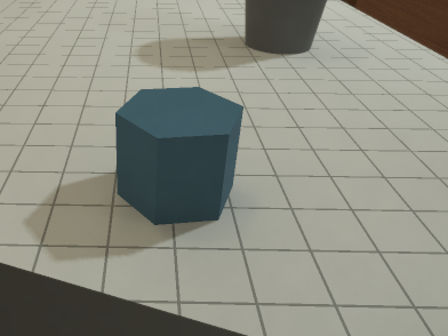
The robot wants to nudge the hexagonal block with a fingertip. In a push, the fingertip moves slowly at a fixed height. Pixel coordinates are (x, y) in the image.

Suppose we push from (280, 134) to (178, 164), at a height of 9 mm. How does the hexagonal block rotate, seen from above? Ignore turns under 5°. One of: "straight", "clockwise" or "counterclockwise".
counterclockwise
